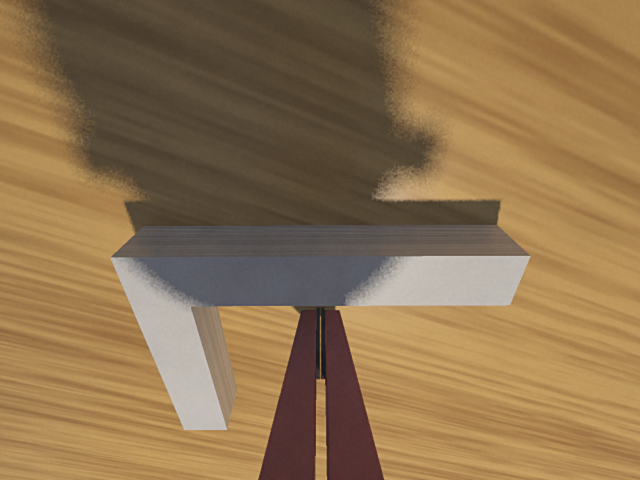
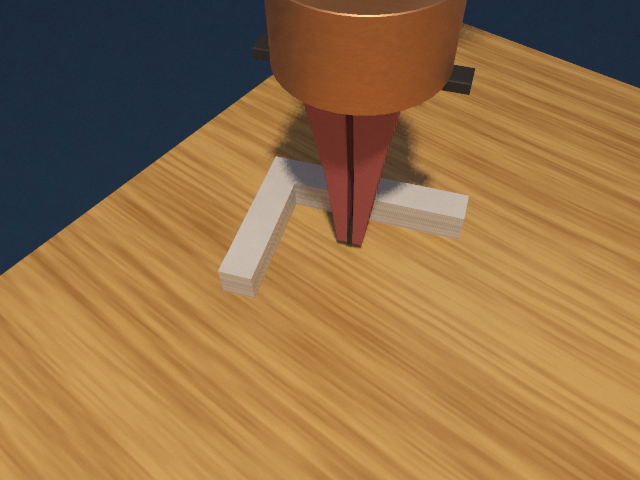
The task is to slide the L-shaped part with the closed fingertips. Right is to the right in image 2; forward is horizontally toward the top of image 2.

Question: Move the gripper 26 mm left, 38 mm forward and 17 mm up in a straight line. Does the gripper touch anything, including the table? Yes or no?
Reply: Yes
